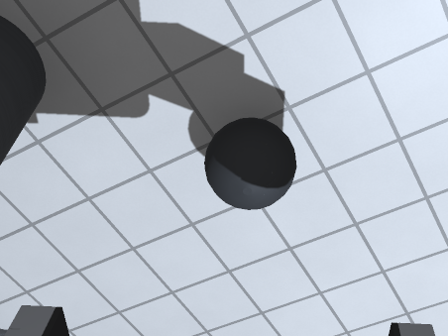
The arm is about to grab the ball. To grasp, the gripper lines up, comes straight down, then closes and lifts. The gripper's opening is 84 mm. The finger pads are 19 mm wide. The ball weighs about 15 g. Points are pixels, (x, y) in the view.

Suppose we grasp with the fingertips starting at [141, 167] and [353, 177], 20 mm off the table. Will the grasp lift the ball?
Yes.
